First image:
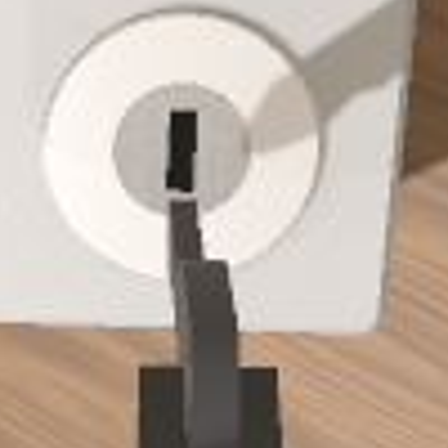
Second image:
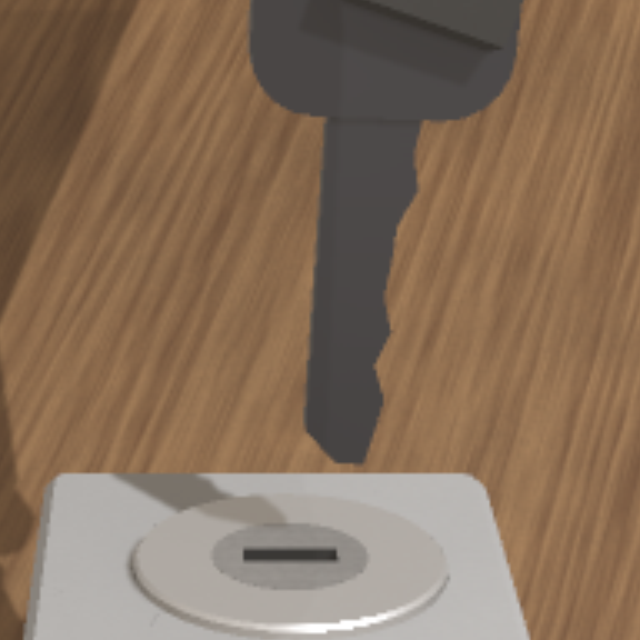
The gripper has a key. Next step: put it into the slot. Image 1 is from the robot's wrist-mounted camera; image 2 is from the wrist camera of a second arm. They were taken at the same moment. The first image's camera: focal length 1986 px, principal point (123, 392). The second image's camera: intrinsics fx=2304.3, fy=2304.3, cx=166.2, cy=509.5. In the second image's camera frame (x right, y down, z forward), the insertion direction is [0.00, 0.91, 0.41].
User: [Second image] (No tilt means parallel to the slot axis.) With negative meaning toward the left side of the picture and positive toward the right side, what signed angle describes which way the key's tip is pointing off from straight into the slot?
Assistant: -2.5°

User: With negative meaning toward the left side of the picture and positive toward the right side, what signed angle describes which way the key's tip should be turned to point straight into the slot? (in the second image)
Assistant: +2.5°

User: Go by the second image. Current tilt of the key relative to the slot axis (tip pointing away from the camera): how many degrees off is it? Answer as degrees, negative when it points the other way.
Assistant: -0.7

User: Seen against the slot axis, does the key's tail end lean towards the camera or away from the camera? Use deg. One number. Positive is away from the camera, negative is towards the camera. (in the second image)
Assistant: 0.7

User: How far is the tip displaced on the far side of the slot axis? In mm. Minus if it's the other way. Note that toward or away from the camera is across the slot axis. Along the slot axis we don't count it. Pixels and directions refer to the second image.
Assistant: 0.0

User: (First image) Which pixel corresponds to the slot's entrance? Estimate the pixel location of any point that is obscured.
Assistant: (181, 151)

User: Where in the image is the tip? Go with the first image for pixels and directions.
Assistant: (180, 227)

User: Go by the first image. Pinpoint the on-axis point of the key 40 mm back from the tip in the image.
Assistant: (203, 405)

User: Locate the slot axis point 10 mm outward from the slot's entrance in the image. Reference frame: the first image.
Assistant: (186, 179)

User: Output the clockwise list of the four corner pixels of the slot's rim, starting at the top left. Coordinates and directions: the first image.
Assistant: (169, 109), (198, 110), (193, 191), (165, 190)

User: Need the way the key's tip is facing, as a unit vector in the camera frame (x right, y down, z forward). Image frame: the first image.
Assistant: [-0.02, -0.43, 0.90]

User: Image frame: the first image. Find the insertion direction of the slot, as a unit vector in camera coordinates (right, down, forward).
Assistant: [-0.01, -0.39, 0.92]

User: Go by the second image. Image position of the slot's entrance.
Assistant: (290, 555)

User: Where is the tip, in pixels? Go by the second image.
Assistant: (348, 458)

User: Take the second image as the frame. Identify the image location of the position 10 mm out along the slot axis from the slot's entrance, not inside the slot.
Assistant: (292, 454)

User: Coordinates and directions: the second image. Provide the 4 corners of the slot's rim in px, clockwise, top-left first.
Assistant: (242, 548), (336, 549), (338, 562), (243, 562)

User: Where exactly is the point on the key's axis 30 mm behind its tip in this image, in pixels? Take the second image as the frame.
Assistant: (374, 127)

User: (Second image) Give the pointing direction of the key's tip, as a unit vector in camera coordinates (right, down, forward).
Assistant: [-0.04, 0.91, 0.40]

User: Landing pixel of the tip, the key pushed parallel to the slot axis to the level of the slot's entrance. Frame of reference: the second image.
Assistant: (345, 557)

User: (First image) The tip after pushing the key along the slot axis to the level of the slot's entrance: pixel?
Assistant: (176, 197)

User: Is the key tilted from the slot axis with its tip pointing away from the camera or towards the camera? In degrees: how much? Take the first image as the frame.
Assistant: towards, 2.5 deg
